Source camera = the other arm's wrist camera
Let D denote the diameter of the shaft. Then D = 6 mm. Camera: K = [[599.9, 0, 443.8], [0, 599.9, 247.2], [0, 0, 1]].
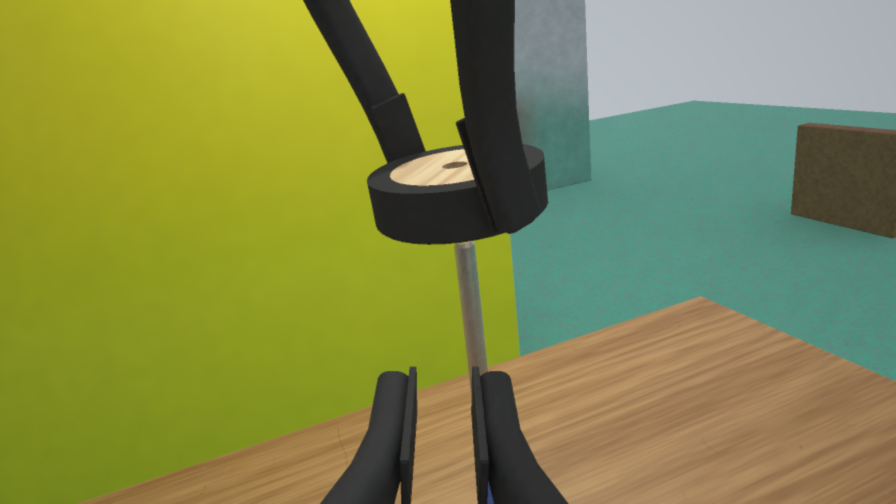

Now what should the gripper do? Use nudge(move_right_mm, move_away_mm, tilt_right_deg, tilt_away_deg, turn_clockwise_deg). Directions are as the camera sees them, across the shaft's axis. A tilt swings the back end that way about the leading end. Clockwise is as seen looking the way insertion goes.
nudge(-0.2, -0.1, 2, 2, 0)
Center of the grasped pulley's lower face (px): (461, 212)
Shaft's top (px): (463, 241)
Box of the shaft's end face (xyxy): [456, 239, 471, 244]
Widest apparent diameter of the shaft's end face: 15 px
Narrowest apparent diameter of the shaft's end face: 5 px
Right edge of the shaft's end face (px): (471, 240)
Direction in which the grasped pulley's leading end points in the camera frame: [0.15, 0.92, 0.37]
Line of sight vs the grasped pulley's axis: 72°
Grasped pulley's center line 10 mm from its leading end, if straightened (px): (457, 176)
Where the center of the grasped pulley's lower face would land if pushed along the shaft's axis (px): (464, 241)
